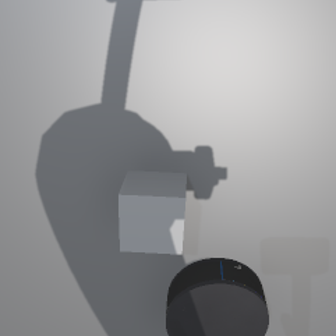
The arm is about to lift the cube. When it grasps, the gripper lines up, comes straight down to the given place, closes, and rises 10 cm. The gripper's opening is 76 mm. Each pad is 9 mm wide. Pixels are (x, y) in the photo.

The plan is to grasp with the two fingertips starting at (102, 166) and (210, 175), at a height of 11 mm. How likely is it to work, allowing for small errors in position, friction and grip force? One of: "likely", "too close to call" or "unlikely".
unlikely
